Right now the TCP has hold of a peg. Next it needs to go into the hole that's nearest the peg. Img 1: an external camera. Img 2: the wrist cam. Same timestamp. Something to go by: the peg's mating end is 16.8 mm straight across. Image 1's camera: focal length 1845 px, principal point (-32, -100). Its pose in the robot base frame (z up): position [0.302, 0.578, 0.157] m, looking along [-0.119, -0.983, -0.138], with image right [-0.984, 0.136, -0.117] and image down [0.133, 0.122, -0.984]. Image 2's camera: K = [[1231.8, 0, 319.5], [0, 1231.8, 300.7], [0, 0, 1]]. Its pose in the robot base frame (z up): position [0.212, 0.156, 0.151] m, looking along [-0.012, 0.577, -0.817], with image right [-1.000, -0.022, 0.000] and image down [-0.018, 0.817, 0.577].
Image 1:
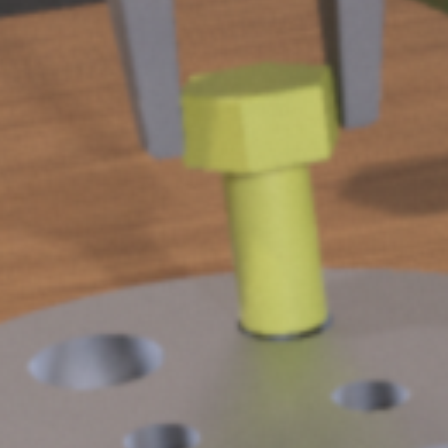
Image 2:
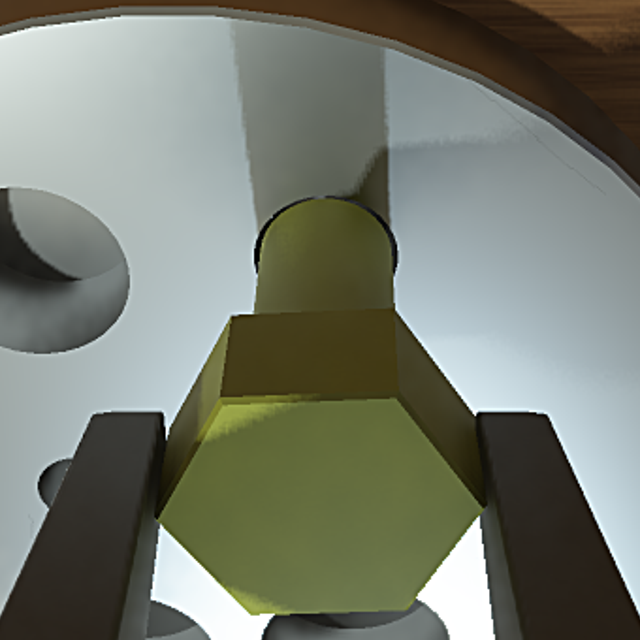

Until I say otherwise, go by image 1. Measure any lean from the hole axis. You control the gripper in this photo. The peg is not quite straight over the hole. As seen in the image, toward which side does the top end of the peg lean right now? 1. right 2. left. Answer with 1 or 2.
2

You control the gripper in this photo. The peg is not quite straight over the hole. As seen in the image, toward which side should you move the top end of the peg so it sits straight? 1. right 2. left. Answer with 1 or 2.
1

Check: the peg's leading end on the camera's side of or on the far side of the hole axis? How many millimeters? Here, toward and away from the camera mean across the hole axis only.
far side, 1 mm

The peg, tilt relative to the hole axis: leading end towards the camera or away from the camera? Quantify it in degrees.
towards, 2°

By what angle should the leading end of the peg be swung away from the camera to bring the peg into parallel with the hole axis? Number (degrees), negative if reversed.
2

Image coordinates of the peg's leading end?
(283, 318)

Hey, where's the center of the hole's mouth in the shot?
(285, 322)

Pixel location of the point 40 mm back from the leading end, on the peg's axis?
(258, 119)

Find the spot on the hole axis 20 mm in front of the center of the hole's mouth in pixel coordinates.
(275, 223)

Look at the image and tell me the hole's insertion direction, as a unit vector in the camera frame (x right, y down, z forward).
[0.12, 0.98, 0.14]

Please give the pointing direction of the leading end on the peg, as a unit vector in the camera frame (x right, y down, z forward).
[0.14, 0.98, 0.10]

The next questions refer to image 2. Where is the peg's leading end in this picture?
(326, 256)

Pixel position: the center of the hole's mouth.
(326, 258)

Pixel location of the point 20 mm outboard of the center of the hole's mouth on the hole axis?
(326, 353)

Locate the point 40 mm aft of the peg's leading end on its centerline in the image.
(320, 460)

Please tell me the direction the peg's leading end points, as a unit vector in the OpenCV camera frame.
[0.02, -0.54, 0.84]

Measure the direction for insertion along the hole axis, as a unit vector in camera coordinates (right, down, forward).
[0.00, -0.58, 0.82]

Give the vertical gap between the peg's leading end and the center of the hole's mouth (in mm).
1 mm

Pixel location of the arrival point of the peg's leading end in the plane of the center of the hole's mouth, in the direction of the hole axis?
(326, 254)

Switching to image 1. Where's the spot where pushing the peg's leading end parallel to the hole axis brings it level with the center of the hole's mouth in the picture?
(284, 321)

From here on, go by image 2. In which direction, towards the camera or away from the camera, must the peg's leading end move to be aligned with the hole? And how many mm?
away, 1 mm
